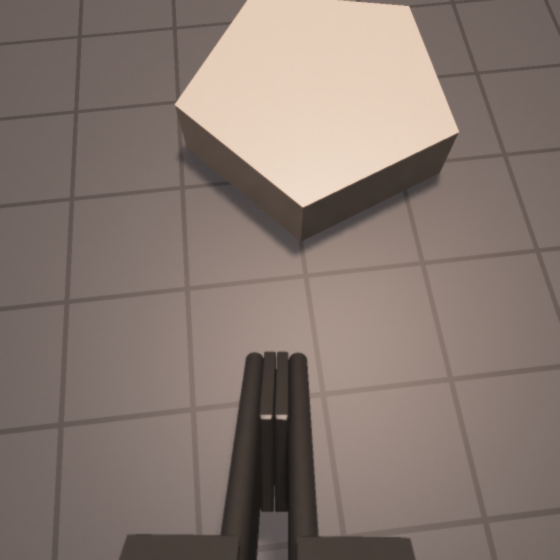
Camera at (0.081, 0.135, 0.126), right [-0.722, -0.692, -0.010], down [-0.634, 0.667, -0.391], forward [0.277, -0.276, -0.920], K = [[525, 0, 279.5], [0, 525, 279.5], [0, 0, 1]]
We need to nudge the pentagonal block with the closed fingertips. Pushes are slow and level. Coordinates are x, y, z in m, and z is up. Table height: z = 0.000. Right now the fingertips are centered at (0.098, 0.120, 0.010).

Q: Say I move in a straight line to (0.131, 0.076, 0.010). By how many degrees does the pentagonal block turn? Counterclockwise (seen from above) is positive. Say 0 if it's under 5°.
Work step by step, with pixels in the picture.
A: The push goes from (276, 394) to (304, 183).
In the picture, it goes mostly up.
The center of mass is at (317, 105).
The push's line passes through the center of mass.
Pushing up, through the center of mass, slides it with almost no turn.
Answer: 0

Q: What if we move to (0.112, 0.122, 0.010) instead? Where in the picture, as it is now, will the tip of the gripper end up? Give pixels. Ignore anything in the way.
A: (225, 356)
